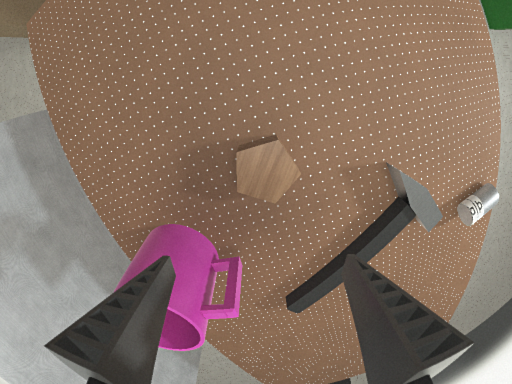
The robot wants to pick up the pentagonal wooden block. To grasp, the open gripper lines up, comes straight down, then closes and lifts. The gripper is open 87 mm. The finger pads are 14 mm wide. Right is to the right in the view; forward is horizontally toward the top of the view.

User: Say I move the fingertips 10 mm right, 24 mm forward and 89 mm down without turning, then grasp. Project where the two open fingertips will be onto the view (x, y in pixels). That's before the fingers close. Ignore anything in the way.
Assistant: (215, 165) and (323, 164)

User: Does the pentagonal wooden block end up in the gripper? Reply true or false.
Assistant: true
